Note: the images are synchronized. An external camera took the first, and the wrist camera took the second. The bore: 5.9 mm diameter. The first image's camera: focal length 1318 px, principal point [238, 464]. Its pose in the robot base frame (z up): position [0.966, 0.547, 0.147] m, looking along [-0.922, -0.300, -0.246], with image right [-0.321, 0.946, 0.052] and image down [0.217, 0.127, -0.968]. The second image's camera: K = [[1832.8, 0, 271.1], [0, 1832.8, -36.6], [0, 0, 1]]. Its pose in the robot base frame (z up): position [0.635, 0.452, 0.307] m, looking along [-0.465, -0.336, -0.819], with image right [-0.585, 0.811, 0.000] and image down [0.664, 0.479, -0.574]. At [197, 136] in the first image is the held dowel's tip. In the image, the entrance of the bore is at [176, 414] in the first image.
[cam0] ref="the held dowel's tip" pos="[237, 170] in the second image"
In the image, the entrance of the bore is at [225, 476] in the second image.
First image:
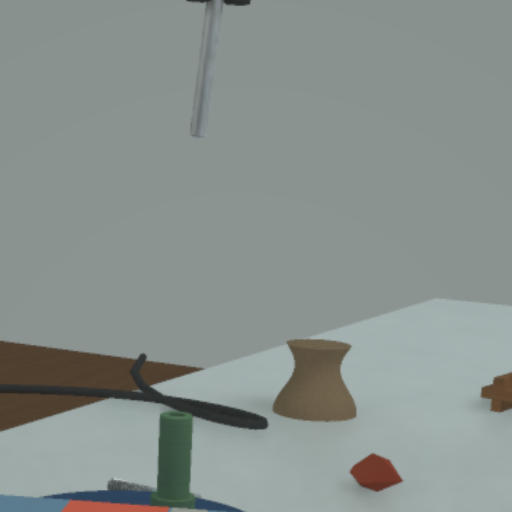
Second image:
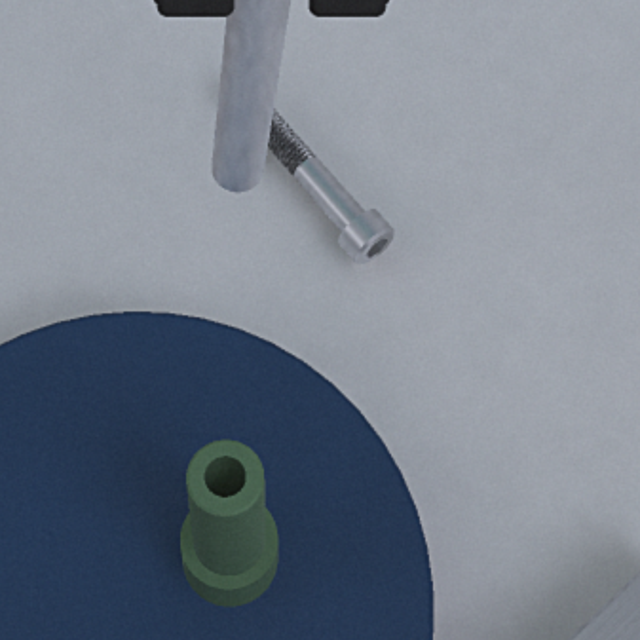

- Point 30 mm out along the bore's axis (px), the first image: [180, 324]
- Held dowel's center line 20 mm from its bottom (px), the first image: [206, 71]
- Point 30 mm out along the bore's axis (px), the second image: [220, 395]
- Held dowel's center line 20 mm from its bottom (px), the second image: [249, 78]
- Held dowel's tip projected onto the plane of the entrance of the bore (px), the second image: [247, 477]
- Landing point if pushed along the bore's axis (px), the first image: [185, 414]
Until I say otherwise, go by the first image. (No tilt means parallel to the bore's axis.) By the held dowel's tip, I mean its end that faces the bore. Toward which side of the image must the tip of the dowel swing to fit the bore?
Right
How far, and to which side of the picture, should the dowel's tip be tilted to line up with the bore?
5° to the right
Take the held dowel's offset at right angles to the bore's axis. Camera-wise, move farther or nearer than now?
Nearer
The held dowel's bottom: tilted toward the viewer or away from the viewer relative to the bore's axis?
Away
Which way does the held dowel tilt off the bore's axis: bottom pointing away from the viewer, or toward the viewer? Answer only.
Away
